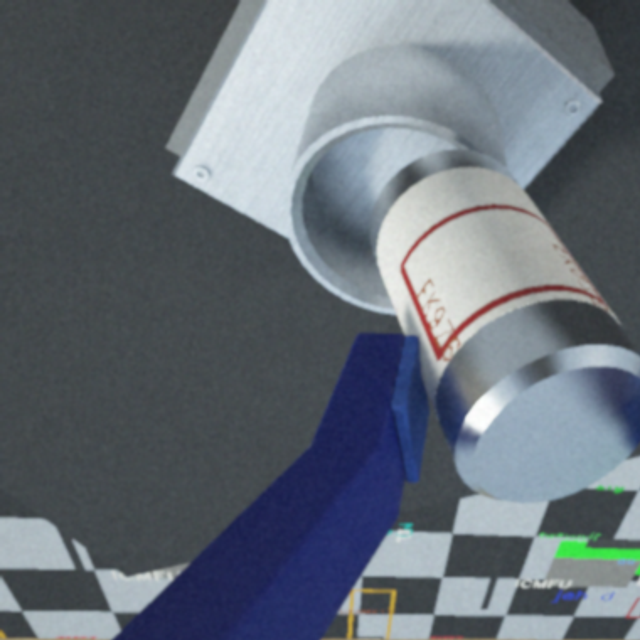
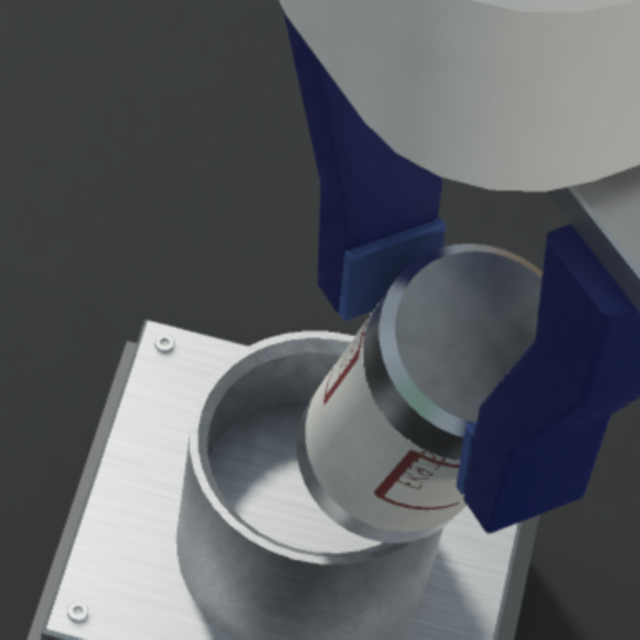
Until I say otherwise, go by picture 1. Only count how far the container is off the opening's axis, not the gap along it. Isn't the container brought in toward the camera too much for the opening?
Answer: Yes
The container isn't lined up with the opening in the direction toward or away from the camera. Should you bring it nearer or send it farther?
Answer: Farther
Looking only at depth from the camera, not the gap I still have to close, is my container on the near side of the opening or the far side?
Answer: It's on the near side.
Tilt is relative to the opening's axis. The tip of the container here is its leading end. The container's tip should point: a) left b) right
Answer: b
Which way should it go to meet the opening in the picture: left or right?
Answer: Left
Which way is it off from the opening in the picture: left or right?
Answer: Right
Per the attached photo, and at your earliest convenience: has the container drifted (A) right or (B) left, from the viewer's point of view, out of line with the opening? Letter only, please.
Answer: A
